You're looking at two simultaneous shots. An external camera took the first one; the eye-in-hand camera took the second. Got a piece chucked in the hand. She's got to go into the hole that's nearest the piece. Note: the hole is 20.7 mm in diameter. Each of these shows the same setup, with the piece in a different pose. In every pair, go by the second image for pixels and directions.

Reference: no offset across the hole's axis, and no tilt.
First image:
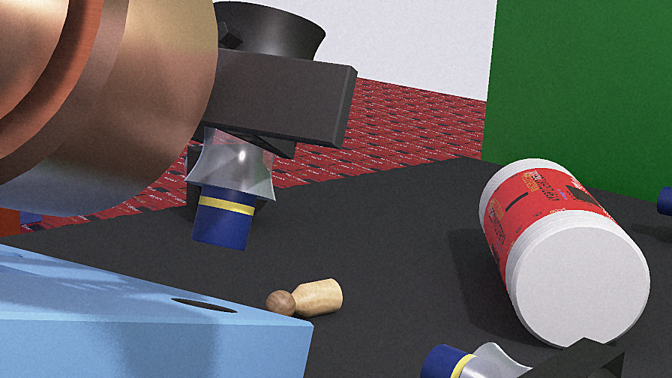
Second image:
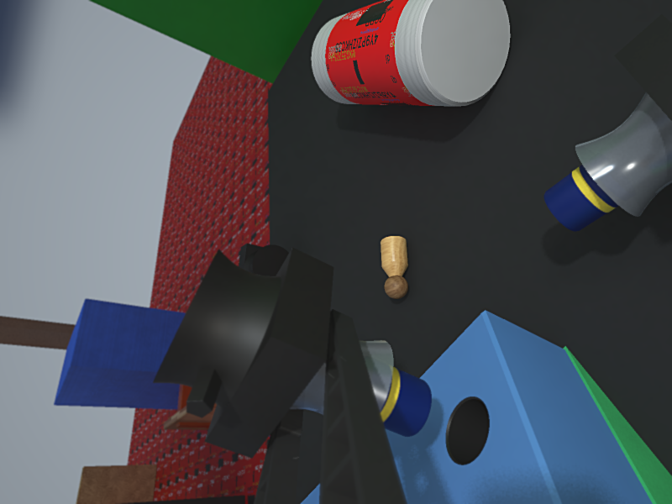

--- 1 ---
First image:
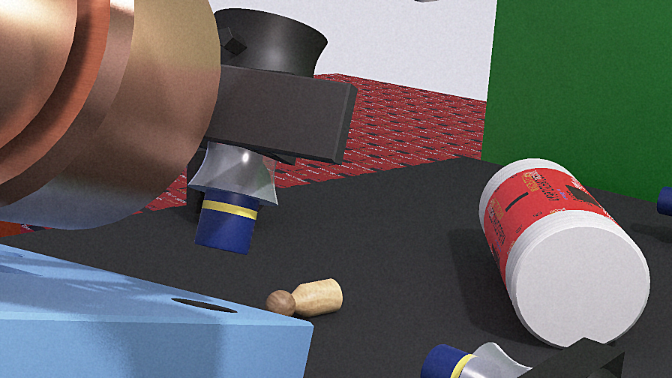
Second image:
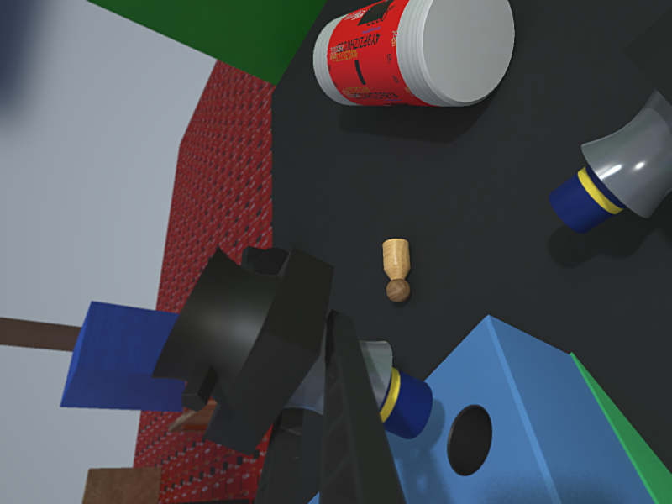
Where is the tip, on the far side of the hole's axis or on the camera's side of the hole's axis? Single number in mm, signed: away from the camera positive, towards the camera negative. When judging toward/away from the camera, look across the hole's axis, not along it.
2.2
